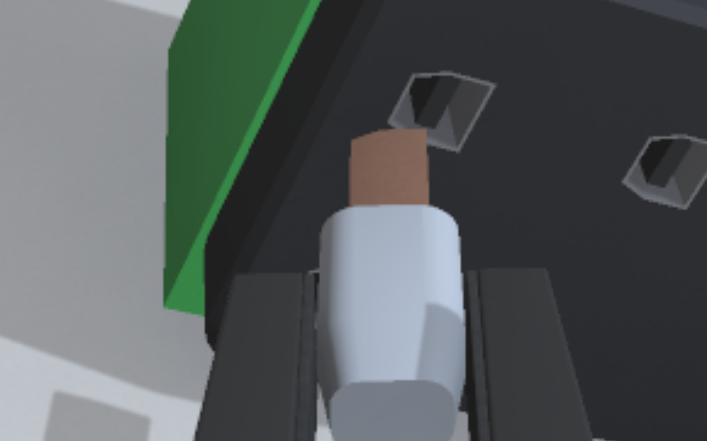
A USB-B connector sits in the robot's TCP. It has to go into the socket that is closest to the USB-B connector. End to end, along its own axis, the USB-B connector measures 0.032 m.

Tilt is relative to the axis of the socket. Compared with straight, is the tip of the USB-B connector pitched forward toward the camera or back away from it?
The tip is pitched back away from the camera.

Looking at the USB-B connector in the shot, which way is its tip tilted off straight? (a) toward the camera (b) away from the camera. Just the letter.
b

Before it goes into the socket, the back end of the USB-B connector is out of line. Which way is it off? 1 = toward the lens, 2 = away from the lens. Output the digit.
1

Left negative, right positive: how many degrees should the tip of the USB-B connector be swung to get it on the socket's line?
-5°

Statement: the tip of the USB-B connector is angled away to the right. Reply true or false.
true

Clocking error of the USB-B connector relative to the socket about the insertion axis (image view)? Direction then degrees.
CCW 23 deg

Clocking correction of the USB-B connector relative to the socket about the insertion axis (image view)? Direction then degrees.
CW 23 deg

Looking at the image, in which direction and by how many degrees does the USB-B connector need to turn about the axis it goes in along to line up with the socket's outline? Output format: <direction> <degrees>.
clockwise 23

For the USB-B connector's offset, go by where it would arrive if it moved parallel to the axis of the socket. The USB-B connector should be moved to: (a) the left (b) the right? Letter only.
b

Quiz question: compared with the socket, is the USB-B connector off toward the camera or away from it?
Away from it

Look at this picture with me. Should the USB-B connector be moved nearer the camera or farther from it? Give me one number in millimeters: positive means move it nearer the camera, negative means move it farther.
+1 mm

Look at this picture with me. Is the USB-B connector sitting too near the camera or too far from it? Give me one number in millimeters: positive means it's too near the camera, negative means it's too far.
-1 mm
